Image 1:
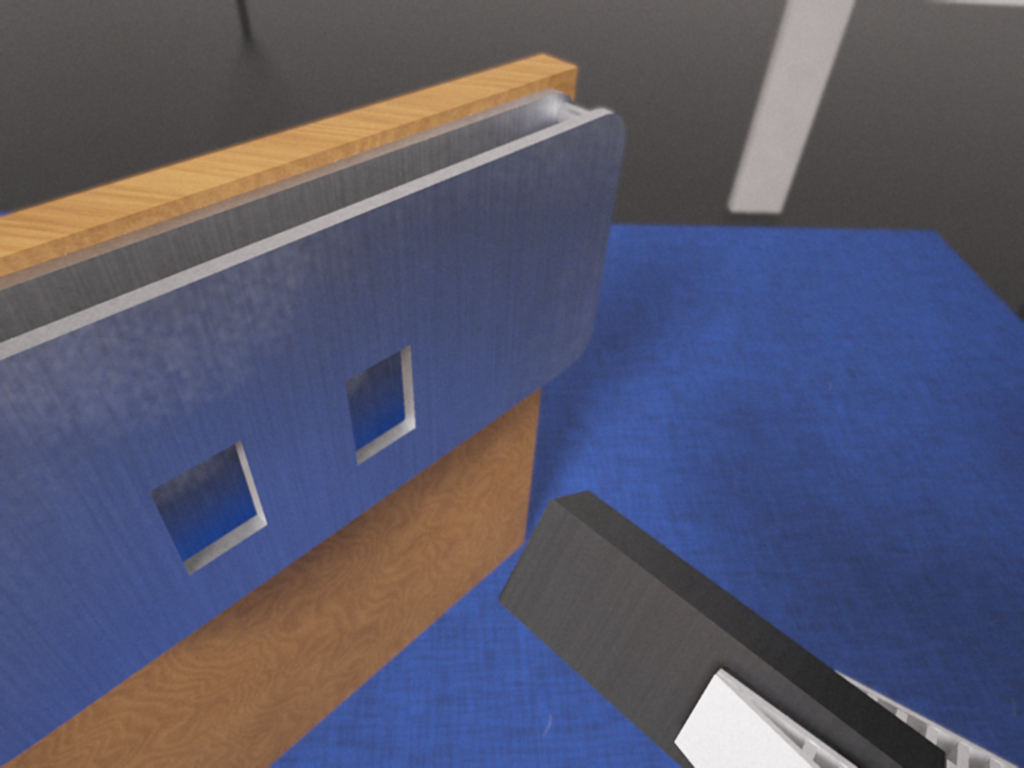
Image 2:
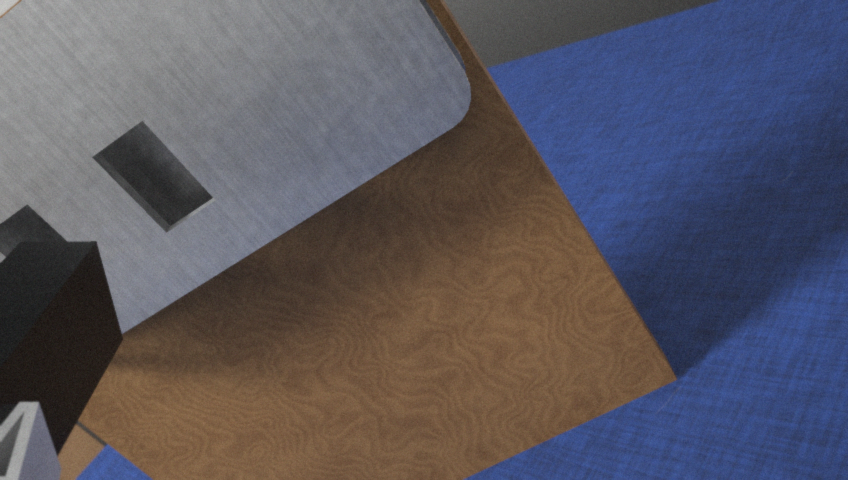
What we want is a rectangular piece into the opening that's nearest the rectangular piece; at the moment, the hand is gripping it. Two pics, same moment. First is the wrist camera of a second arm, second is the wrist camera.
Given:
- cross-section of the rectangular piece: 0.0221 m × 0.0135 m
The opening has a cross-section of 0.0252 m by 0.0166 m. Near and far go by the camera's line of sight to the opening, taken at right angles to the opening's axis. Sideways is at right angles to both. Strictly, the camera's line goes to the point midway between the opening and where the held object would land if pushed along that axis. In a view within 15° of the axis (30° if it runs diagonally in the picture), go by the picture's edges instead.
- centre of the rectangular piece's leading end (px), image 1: x=542, y=542
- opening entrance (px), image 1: x=383, y=406
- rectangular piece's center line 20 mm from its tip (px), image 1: x=630, y=614
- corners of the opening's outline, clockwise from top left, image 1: x=345, y=381, x=410, y=344, x=415, y=427, x=357, y=465
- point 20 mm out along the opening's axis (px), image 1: x=446, y=457
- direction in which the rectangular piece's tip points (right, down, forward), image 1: [-0.73, -0.50, 0.48]
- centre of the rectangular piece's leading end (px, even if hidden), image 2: x=75, y=291
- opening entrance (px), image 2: x=154, y=179
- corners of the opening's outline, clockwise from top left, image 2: x=91, y=157, x=142, y=120, x=215, y=200, x=166, y=232
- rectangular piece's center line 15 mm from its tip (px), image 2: x=38, y=341
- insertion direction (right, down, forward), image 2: [-0.02, -0.50, 0.86]
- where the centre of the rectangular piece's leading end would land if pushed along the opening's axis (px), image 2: x=153, y=182
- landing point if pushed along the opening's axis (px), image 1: x=379, y=410

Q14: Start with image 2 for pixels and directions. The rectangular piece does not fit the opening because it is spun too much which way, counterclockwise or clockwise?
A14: clockwise

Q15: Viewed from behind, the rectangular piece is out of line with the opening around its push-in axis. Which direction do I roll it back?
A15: Counterclockwise

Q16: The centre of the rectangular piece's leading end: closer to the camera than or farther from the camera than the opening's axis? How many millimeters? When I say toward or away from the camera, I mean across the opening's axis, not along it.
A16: 1 mm farther

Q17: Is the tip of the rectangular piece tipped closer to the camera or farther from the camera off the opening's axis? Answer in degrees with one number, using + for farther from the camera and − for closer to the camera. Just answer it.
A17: 0
